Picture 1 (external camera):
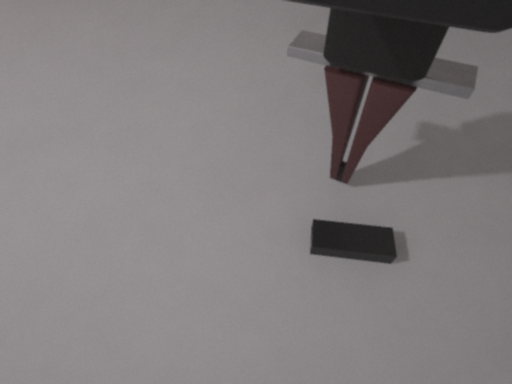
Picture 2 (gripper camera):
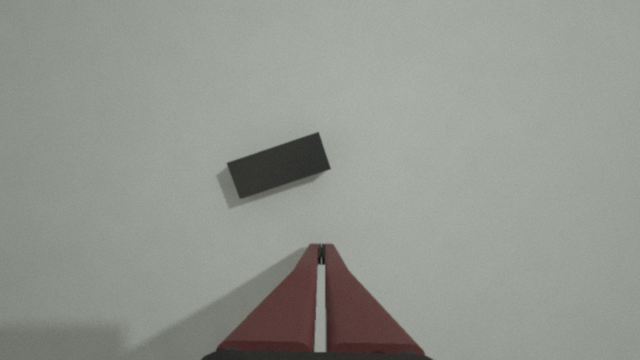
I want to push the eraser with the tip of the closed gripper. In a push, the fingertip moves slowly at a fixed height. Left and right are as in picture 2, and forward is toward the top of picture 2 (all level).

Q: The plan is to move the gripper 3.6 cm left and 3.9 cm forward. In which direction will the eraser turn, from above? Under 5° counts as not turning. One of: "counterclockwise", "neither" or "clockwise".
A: clockwise
